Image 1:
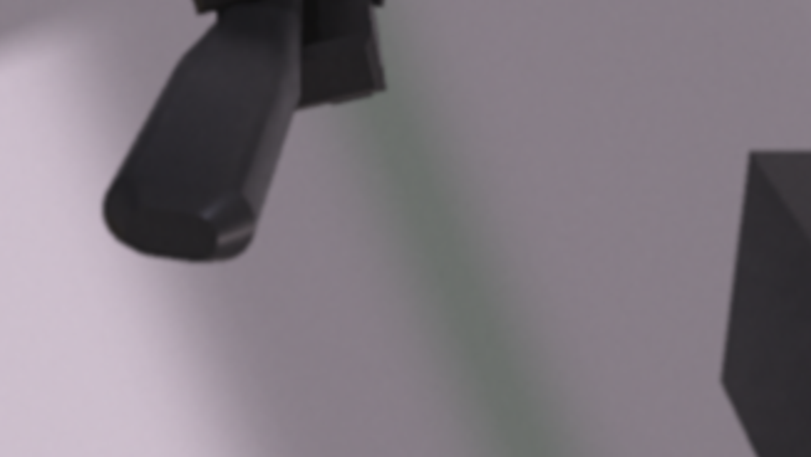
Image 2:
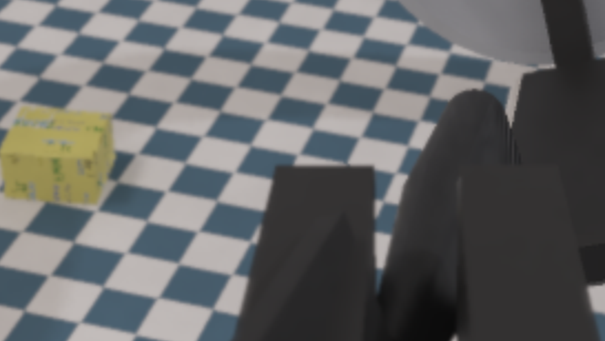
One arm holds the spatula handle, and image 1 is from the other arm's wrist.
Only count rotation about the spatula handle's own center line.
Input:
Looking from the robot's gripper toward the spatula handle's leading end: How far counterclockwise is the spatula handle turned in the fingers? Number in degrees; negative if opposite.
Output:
19
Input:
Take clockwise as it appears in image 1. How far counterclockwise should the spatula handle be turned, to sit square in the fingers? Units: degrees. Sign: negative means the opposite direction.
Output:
19
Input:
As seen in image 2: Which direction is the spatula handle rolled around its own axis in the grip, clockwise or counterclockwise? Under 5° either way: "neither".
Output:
counterclockwise
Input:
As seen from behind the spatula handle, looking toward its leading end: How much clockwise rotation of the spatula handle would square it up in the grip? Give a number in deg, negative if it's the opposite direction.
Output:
19
